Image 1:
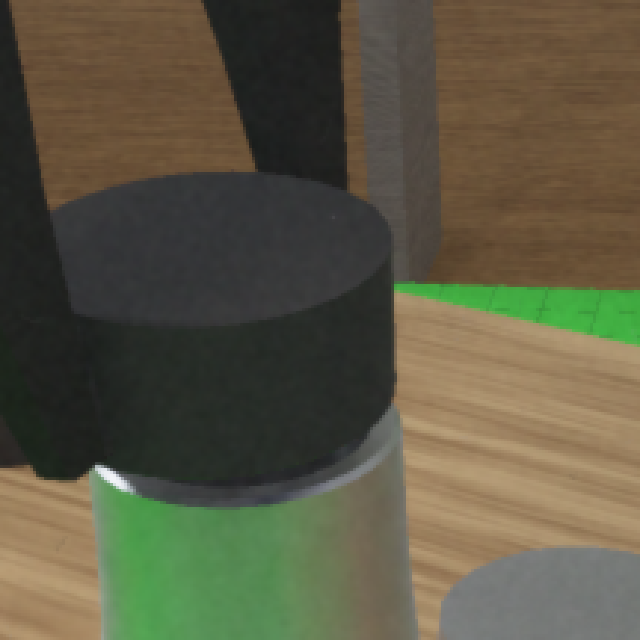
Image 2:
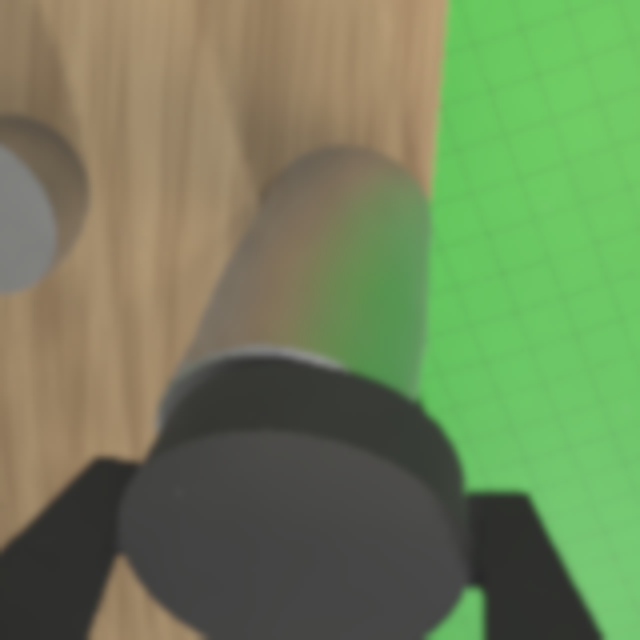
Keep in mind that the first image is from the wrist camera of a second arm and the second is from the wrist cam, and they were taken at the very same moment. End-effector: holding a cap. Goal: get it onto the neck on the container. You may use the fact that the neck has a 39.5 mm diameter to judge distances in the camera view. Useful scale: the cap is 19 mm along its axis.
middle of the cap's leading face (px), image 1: [212, 389]
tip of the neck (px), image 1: [242, 425]
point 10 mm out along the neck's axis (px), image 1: [236, 352]
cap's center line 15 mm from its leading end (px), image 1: [205, 278]
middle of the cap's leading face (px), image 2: [308, 482]
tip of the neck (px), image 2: [279, 451]
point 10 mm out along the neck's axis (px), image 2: [268, 487]
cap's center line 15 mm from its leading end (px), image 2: [294, 541]
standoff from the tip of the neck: 7.2 mm
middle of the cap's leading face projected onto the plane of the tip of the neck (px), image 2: [314, 456]
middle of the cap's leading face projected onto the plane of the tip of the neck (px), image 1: [216, 442]

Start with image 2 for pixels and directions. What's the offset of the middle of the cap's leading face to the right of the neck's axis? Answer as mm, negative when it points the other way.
5.2

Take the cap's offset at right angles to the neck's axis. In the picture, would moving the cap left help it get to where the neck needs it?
Yes

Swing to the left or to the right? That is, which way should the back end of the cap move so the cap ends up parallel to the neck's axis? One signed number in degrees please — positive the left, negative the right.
0

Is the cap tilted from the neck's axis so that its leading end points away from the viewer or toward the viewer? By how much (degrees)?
away, 2°

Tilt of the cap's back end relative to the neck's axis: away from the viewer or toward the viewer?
toward

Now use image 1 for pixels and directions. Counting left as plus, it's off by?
3.4 mm

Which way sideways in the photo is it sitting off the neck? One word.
left

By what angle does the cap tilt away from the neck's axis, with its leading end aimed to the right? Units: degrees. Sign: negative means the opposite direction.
-1

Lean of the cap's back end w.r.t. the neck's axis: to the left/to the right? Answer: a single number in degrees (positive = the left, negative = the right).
-1
